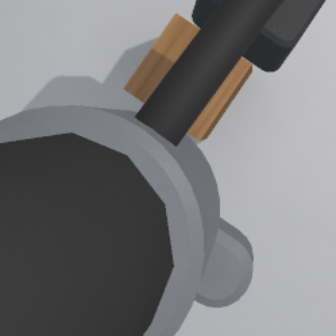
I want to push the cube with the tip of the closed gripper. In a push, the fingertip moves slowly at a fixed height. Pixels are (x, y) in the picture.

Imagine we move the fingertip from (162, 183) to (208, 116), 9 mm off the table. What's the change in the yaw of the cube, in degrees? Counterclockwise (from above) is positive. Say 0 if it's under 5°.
15

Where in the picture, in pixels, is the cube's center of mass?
(192, 79)

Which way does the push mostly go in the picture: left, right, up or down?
up
